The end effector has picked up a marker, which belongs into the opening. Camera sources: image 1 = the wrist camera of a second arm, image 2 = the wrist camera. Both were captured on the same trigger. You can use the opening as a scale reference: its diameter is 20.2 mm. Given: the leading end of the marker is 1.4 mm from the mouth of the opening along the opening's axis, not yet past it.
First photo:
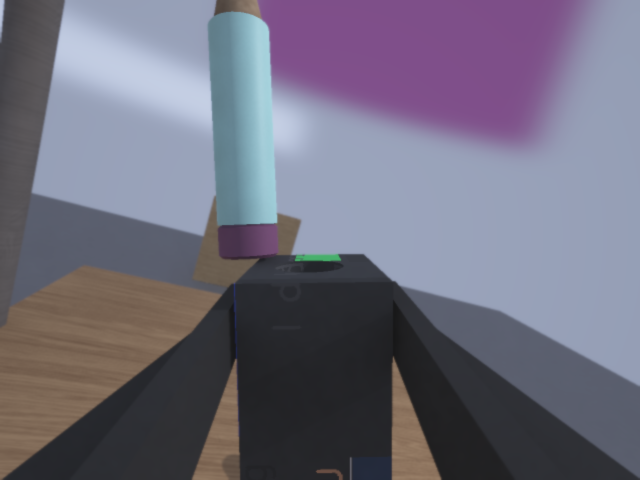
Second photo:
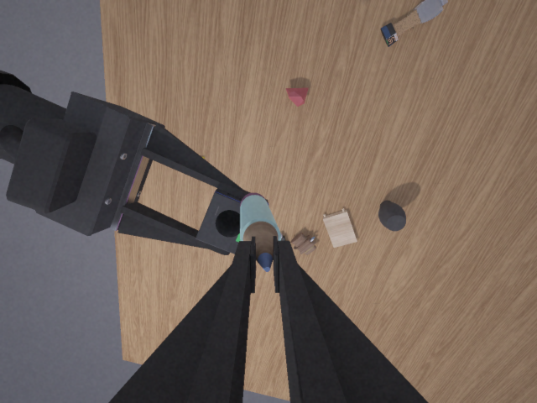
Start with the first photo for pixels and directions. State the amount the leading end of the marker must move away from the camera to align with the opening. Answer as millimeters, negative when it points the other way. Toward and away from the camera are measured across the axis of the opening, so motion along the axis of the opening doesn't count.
-13

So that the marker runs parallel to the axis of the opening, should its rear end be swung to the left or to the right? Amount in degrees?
1 degree right

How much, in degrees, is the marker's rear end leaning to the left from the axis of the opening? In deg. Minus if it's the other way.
1

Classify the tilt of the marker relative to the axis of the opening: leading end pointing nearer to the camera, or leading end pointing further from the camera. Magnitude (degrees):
3 degrees nearer

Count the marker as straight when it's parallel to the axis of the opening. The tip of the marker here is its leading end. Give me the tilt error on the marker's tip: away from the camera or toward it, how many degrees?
Toward the camera, 3°
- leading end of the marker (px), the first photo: [249, 256]
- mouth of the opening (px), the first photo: [308, 265]
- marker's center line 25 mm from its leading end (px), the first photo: [245, 178]
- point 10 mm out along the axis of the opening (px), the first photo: [308, 231]
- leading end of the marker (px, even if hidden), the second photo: [253, 205]
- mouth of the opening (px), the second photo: [229, 223]
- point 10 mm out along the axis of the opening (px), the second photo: [228, 227]
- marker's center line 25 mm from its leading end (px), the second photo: [255, 214]
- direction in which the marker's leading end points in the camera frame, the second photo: [-0.08, -0.18, 0.98]
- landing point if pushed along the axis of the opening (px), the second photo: [253, 205]
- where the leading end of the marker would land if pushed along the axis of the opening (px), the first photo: [249, 260]
